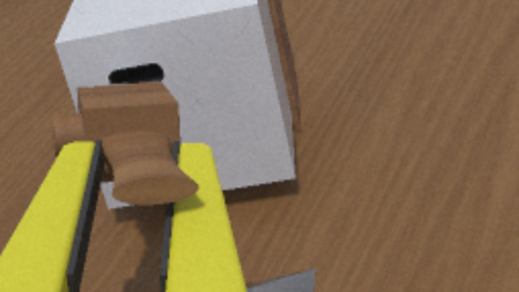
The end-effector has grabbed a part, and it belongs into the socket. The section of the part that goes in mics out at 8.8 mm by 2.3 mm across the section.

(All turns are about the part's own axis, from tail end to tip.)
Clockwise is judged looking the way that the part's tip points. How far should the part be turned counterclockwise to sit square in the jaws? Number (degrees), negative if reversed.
-2
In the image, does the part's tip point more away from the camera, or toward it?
Away
